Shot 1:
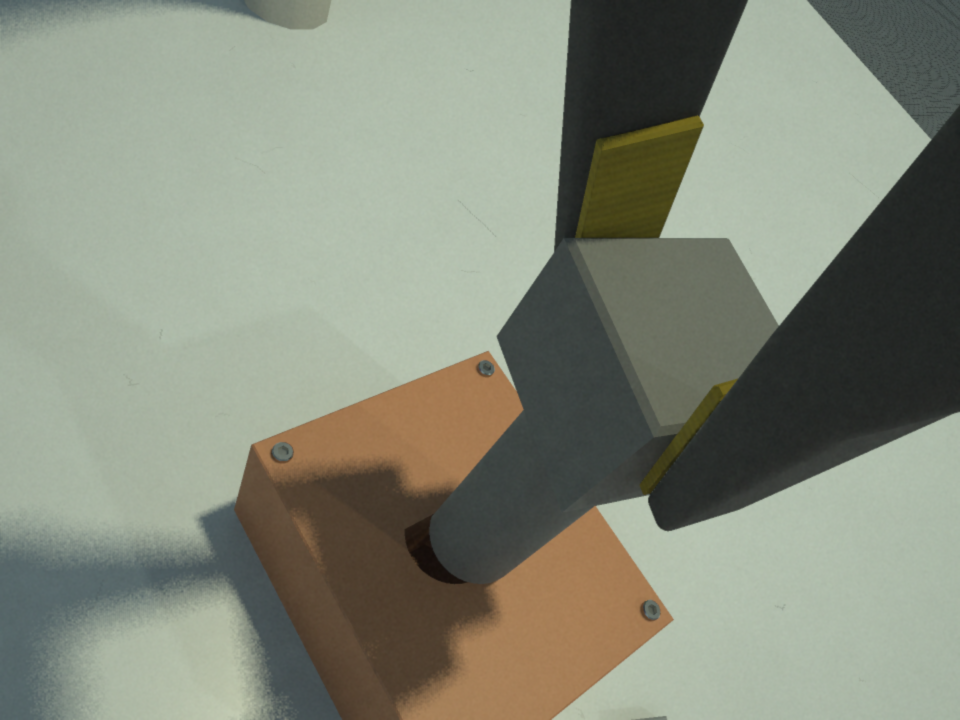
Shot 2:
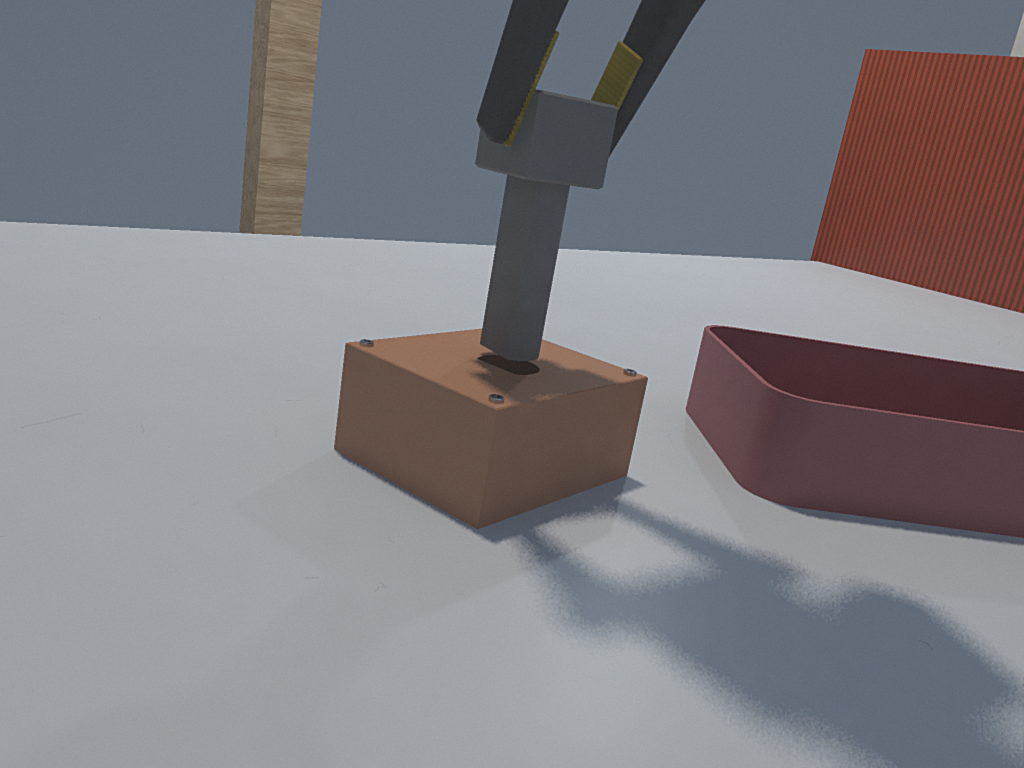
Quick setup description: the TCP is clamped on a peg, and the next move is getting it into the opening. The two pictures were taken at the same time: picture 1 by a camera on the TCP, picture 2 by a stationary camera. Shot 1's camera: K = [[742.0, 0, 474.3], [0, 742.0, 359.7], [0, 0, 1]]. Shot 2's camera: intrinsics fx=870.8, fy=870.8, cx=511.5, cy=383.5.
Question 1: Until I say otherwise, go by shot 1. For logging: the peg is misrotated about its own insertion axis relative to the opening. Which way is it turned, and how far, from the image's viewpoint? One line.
clockwise 16 degrees
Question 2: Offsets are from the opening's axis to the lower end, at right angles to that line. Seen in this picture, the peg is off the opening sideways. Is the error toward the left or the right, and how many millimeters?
Toward the right, 5.2 mm
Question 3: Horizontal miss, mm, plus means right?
5.2 mm
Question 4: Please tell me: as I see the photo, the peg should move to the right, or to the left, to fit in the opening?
To the left
